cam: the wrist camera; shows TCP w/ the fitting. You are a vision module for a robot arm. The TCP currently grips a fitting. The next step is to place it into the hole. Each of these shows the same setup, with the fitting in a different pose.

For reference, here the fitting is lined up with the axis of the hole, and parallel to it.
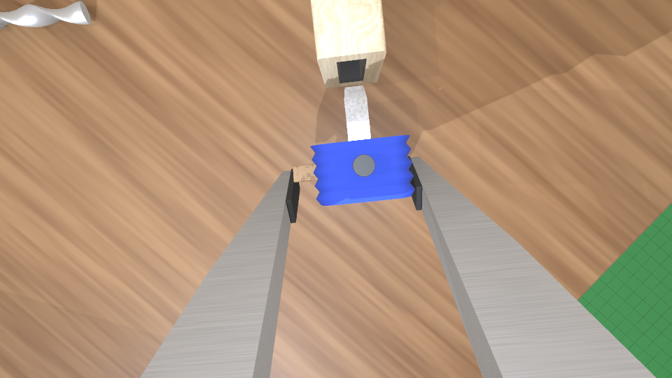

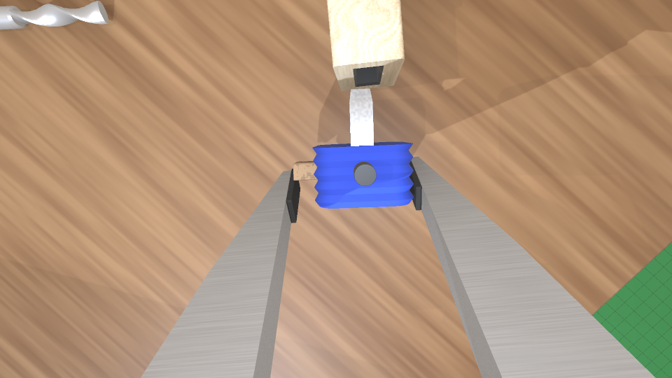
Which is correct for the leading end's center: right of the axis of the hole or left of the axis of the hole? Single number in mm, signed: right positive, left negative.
-3.8

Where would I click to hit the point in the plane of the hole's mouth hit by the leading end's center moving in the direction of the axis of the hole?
(358, 78)

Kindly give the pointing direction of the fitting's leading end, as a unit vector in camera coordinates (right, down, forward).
[-0.04, -0.99, -0.15]

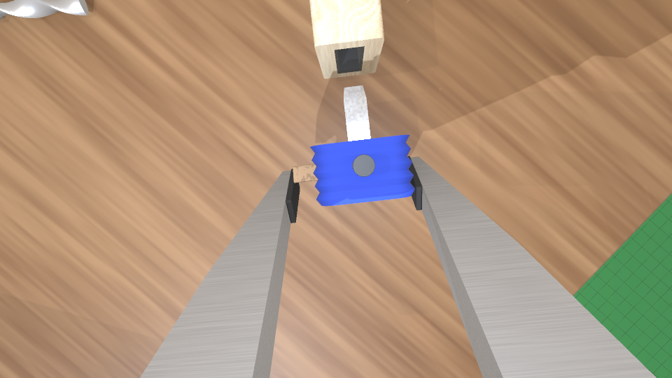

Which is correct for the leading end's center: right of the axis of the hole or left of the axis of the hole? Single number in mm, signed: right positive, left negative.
0.1

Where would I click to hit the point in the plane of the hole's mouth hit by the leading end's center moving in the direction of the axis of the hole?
(349, 61)

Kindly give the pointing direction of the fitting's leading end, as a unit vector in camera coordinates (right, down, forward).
[-0.11, -0.99, -0.06]

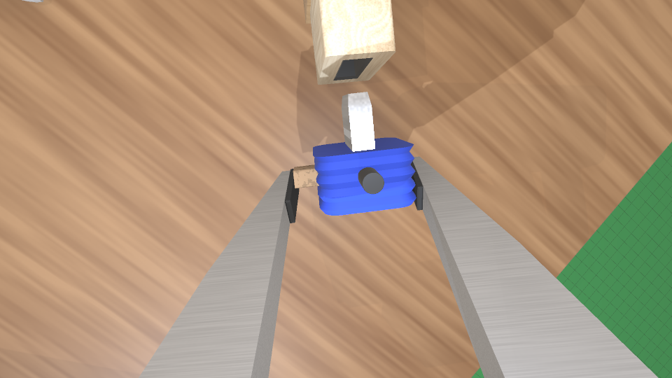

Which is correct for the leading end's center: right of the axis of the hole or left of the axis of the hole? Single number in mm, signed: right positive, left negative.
0.1

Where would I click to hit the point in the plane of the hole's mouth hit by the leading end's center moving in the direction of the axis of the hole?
(351, 69)

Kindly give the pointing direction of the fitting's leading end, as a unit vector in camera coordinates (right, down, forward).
[-0.11, -0.97, -0.23]

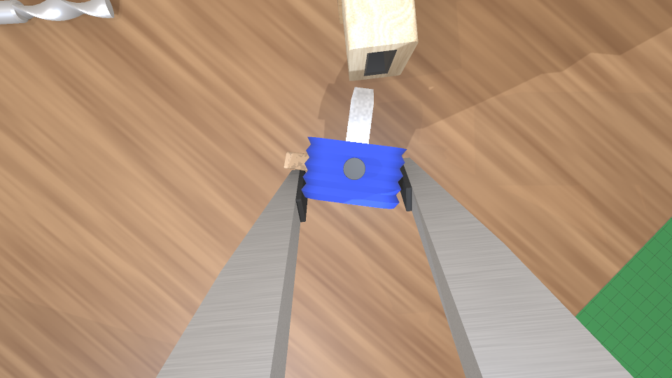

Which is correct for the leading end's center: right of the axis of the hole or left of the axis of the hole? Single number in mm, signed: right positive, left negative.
-7.2

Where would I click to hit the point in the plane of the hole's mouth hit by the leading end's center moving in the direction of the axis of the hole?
(359, 65)

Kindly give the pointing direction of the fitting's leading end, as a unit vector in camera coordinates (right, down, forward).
[0.12, -0.99, -0.09]

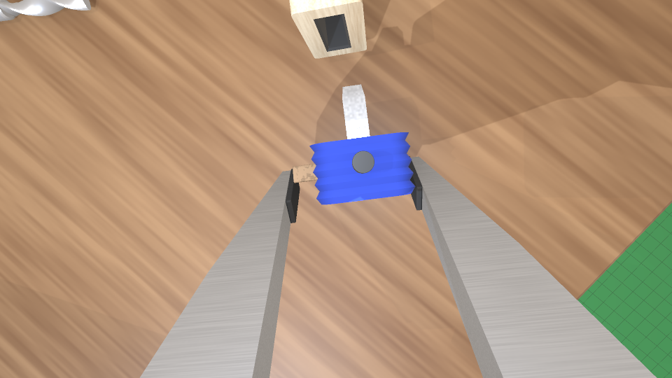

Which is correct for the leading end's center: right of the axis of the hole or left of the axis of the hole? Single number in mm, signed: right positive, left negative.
3.8

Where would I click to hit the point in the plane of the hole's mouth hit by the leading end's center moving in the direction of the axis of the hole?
(344, 39)

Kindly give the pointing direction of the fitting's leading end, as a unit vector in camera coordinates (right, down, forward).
[-0.13, -0.99, -0.03]

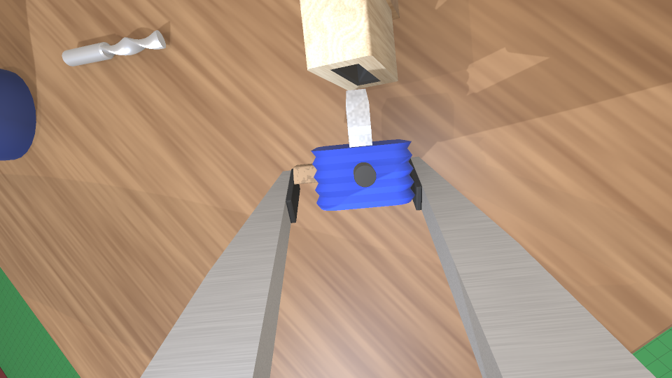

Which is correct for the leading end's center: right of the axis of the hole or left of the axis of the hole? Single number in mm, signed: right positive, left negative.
-1.8

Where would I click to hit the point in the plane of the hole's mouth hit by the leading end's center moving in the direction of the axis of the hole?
(353, 75)

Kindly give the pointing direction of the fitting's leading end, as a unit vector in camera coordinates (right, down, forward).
[-0.10, -0.98, -0.16]

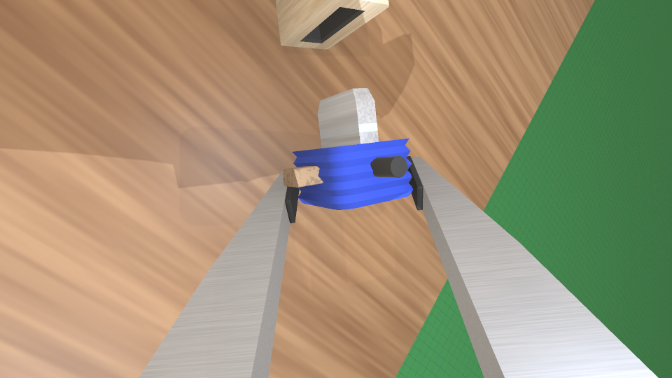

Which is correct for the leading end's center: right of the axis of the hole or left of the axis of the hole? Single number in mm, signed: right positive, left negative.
2.1

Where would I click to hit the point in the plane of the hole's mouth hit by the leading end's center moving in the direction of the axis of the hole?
(335, 27)

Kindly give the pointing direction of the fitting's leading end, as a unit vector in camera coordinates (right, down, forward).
[-0.11, -0.99, -0.12]
